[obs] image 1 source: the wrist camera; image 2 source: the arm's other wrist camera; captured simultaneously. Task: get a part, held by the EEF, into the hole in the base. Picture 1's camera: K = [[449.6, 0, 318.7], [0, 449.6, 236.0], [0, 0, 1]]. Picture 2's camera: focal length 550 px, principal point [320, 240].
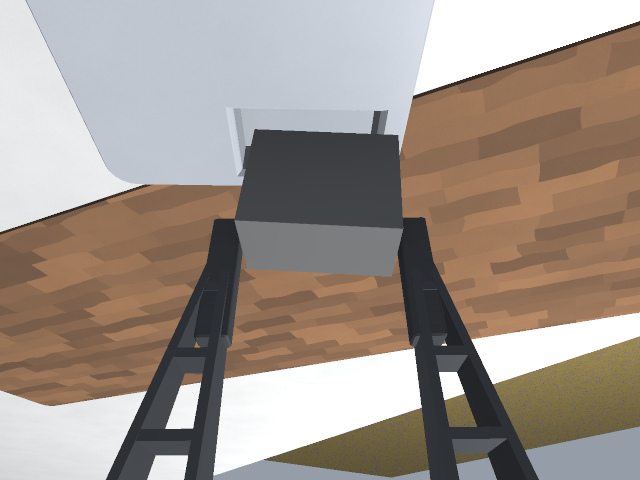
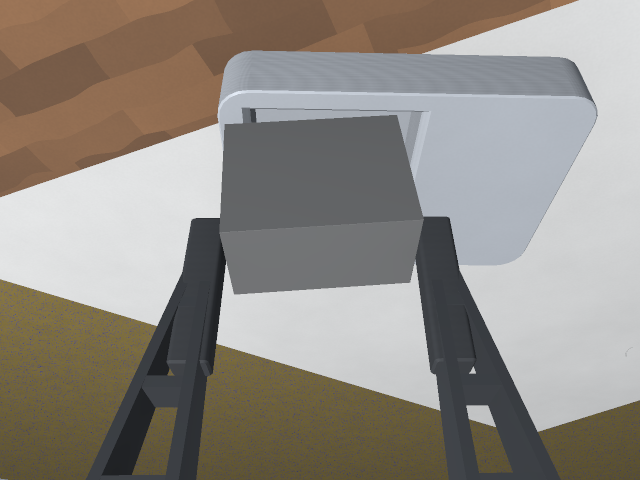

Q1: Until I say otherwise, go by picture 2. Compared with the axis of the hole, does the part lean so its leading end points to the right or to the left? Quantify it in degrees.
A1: left, 4°
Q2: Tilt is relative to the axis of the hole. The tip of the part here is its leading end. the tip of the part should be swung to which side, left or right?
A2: right
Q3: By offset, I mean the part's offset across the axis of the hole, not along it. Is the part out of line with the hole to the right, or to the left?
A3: left
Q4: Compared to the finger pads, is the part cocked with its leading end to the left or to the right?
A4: left
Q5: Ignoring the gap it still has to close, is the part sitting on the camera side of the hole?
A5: Yes
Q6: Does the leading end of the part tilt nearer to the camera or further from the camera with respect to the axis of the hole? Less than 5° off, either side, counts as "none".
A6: none
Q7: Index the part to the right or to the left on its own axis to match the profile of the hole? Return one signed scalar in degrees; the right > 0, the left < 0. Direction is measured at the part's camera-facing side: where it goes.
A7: +2
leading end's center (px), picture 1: [325, 160]
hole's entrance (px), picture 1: [307, 145]
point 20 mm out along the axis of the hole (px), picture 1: [306, 188]
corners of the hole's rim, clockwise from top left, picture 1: [232, 112], [381, 115], [371, 174], [242, 172]
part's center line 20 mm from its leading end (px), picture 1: [322, 205]
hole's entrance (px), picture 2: [334, 150]
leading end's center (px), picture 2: [312, 154]
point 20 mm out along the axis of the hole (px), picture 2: [335, 202]
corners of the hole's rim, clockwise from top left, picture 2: [249, 113], [422, 116], [407, 183], [256, 181]
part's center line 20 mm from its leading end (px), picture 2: [317, 206]
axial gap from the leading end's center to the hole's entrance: 4.4 mm
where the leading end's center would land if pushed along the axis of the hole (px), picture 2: [312, 144]
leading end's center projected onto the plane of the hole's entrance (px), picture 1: [325, 151]
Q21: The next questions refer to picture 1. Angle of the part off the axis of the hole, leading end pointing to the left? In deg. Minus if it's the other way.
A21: -4
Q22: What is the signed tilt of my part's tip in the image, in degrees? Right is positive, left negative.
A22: 4°
